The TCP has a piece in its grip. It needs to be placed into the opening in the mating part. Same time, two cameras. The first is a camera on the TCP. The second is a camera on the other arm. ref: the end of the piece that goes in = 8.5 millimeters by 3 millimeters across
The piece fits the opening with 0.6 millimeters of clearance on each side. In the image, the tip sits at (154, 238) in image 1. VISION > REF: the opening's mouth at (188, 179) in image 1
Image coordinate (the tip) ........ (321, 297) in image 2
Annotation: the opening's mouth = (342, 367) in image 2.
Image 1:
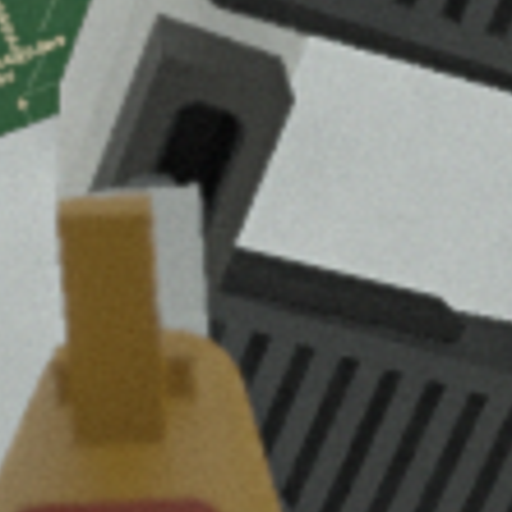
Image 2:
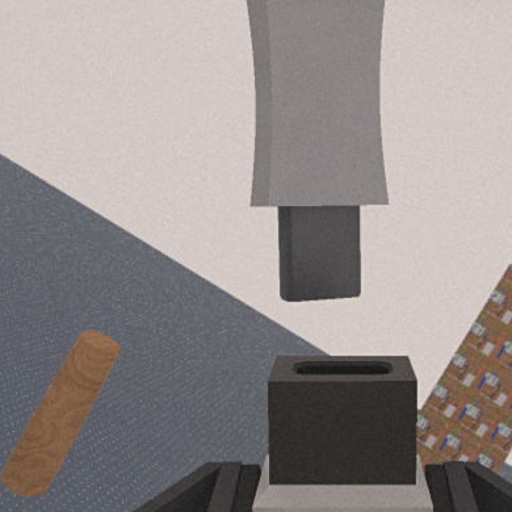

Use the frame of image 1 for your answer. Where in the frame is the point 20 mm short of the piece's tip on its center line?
(148, 364)
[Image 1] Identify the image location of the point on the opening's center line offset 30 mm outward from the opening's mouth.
(212, 360)
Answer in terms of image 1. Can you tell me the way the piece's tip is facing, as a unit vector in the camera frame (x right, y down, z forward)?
[0.03, -0.37, 0.93]
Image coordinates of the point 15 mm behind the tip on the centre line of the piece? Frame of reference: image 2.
(318, 153)
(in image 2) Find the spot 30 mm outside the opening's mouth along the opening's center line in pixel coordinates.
(342, 69)
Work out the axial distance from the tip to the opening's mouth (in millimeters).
7 mm
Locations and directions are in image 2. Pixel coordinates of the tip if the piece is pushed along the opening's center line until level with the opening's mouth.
(321, 363)
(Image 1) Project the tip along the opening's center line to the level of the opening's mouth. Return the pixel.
(151, 202)
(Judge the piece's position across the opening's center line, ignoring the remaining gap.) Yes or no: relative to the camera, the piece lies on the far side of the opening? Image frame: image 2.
Yes
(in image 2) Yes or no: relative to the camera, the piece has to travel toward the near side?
Yes
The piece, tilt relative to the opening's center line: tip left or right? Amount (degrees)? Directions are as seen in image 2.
right, 1°
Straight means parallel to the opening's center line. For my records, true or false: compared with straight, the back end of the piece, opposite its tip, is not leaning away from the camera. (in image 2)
False
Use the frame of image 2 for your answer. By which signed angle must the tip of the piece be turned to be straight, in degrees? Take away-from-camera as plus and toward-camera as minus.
+2°
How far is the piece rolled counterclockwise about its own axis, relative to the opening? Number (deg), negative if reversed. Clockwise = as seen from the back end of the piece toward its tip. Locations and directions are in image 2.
24
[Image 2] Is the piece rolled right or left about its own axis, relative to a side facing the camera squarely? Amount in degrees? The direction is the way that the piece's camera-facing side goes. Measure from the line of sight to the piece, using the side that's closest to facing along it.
right, 22°
